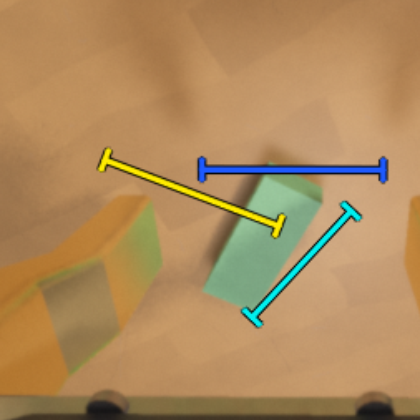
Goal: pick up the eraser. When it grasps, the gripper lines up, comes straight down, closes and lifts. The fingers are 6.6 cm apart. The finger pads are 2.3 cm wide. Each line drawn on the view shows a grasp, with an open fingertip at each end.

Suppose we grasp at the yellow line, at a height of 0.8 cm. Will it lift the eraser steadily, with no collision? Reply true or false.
false
